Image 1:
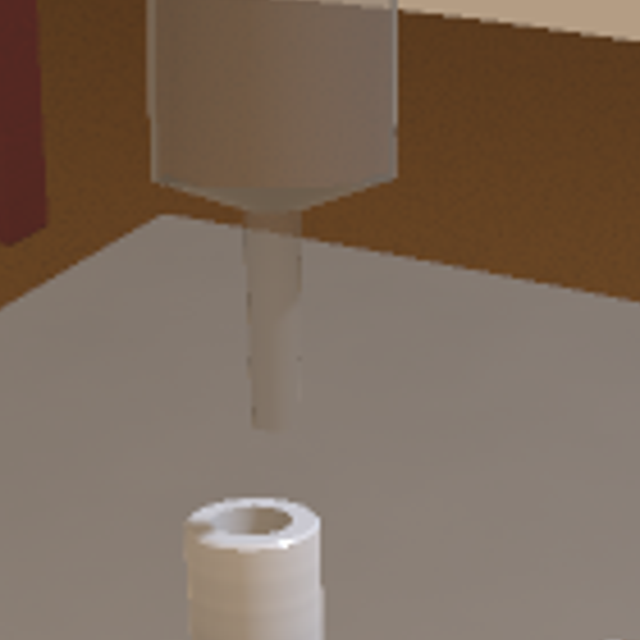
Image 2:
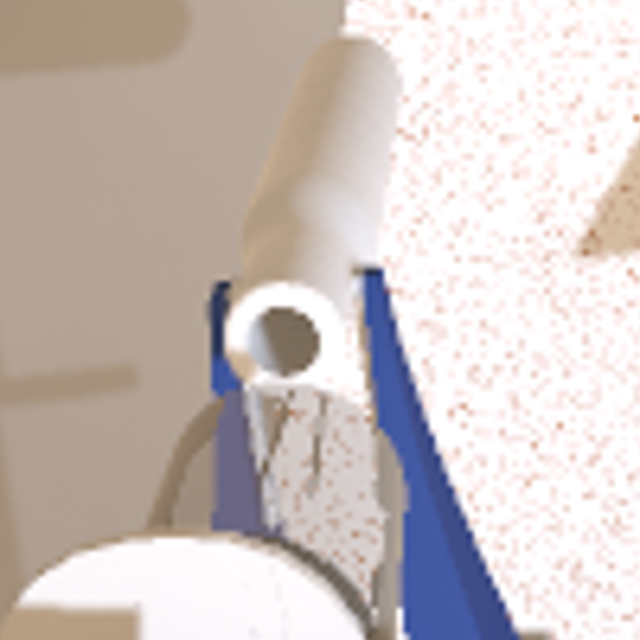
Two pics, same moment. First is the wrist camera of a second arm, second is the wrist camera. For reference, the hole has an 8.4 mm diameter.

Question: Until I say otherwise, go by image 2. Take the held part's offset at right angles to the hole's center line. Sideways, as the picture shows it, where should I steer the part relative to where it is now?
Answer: Further left
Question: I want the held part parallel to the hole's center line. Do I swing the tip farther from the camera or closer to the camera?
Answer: closer
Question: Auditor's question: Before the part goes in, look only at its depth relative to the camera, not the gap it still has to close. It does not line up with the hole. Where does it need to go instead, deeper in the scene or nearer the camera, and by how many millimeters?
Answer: Nearer the camera, 2 mm
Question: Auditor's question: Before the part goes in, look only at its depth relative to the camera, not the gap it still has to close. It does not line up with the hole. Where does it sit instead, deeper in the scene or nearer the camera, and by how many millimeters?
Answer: Deeper in the scene, 2 mm
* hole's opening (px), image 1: [252, 520]
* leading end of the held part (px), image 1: [275, 425]
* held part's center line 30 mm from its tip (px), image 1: [273, 113]
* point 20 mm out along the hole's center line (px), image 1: [245, 329]
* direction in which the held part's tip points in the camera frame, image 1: [-0.01, 0.97, 0.25]
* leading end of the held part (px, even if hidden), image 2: [305, 403]
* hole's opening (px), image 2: [283, 342]
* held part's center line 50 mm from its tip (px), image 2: [258, 620]
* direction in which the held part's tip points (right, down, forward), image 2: [0.01, -0.32, 0.95]
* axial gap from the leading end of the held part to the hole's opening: 11 mm
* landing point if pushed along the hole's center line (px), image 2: [313, 365]
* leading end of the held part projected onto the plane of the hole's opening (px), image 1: [278, 532]
